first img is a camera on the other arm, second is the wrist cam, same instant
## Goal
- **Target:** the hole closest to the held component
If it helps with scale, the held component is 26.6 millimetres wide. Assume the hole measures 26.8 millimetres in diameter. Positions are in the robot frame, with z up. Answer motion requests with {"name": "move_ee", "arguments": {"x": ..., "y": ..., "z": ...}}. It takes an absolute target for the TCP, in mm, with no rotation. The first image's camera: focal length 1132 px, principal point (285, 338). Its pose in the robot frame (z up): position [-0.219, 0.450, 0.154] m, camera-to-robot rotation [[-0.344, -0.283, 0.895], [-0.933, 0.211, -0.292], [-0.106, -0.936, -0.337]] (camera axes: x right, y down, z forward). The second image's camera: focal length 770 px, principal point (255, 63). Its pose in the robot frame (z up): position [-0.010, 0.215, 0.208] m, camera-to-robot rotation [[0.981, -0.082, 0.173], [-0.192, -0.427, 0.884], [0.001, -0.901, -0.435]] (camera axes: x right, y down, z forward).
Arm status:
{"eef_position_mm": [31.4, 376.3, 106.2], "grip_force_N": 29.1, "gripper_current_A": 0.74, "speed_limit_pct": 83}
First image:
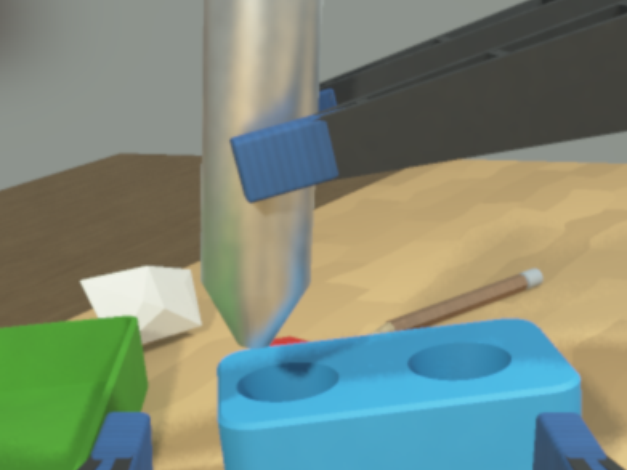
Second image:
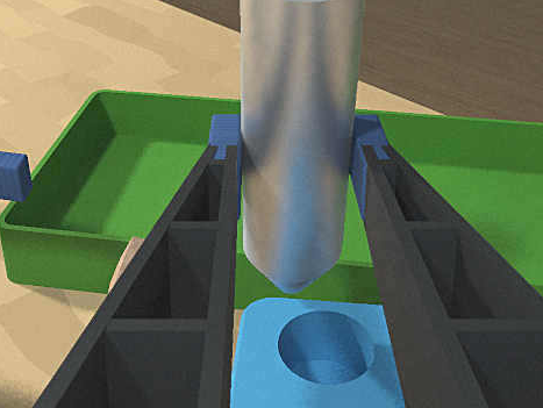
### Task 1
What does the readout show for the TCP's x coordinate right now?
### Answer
31.4
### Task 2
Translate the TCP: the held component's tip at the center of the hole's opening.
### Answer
{"name": "move_ee", "arguments": {"x": 39.4, "y": 366.2, "z": 90.9}}
